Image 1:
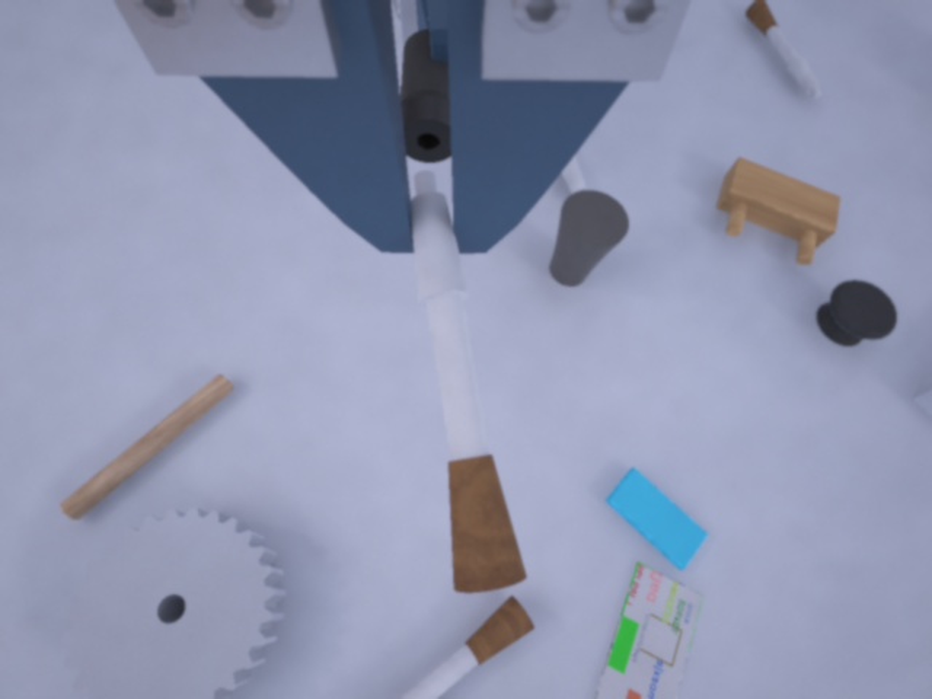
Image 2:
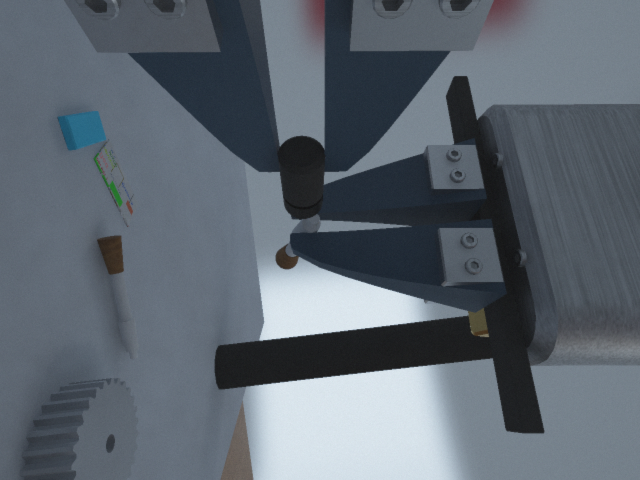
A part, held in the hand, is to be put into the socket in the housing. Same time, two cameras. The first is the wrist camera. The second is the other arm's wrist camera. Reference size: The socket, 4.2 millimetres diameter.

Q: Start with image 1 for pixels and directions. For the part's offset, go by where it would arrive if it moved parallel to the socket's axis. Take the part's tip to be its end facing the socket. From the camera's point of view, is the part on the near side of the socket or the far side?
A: The near side.
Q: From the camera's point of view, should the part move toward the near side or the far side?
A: Toward the far side.
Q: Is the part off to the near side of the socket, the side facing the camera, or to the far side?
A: near
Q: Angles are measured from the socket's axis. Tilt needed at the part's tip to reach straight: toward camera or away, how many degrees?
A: Away, 10°
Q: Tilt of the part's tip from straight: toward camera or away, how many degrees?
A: Toward, 10°
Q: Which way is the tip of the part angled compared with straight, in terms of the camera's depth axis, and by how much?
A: Toward the camera, 10°
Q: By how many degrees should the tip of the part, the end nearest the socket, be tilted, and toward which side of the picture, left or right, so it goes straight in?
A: 10° to the right
